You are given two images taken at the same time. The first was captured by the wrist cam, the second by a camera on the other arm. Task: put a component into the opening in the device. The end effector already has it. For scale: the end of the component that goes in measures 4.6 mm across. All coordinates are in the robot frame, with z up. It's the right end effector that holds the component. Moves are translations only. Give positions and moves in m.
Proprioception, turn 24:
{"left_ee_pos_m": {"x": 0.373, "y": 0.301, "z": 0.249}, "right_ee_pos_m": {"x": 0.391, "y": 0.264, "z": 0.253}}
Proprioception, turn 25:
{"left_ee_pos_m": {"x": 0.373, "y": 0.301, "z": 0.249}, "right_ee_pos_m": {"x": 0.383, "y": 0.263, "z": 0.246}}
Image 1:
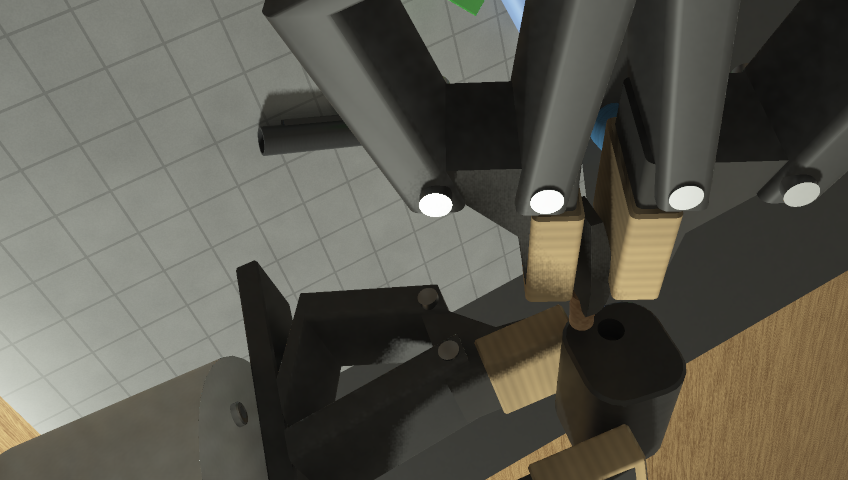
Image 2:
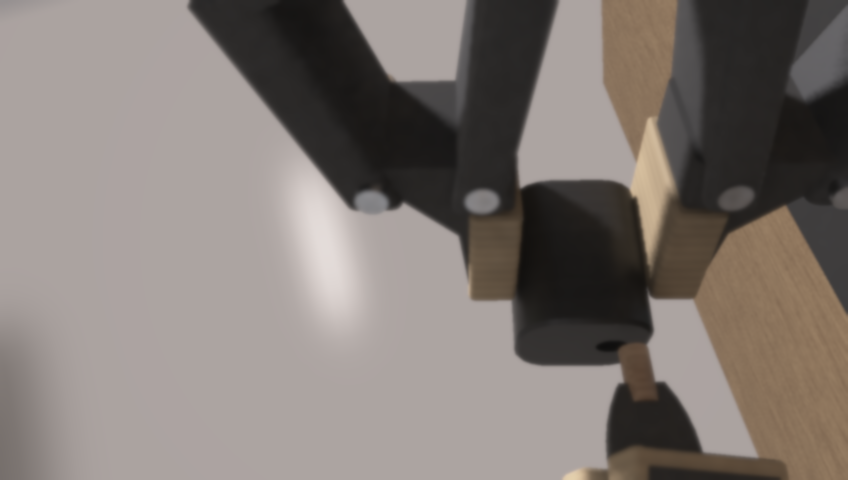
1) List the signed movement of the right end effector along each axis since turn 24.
{"x": -0.008, "y": -0.001, "z": -0.007}
